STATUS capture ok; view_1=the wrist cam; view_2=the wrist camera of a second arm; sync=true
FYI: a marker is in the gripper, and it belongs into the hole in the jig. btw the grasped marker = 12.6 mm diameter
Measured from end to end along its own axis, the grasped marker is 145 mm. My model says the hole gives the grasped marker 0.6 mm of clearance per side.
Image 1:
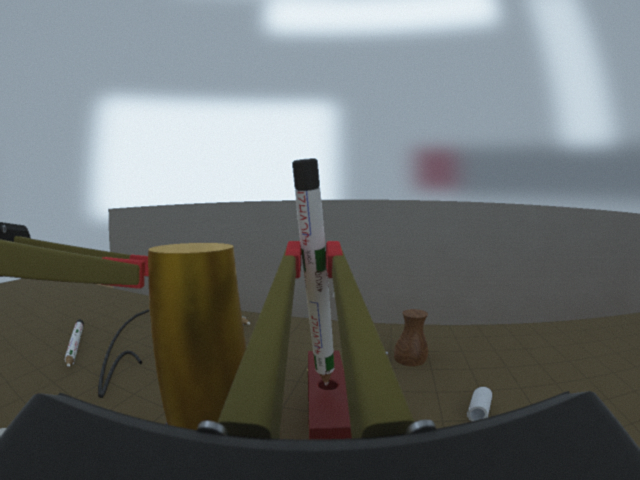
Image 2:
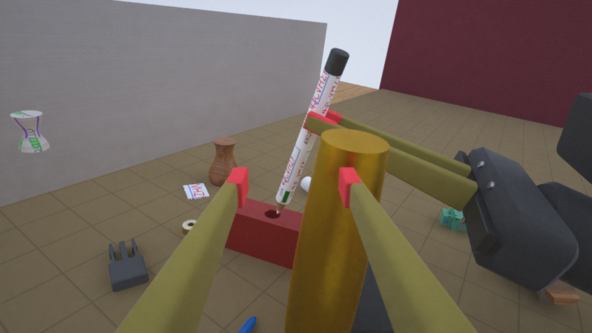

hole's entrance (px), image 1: (328, 384)
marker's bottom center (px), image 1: (326, 384)
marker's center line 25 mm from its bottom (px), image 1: (324, 358)
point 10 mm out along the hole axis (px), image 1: (328, 372)
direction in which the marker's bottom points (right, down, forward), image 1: [0.09, 0.94, 0.32]
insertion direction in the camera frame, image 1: [0.00, 1.00, 0.09]
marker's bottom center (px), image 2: (277, 213)
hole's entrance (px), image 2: (272, 213)
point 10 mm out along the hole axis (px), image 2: (273, 203)
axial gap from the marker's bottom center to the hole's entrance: 3 mm
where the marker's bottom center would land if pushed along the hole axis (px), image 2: (277, 215)
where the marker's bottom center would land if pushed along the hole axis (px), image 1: (326, 388)
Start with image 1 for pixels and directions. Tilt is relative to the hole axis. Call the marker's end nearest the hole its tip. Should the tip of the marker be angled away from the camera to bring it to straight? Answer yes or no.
no
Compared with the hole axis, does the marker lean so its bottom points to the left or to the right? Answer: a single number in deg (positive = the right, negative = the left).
4.4
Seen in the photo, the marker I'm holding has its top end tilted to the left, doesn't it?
Yes
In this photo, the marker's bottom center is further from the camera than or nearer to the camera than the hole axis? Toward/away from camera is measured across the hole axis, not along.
nearer
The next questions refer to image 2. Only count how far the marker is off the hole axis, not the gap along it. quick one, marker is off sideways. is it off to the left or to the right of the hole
to the right
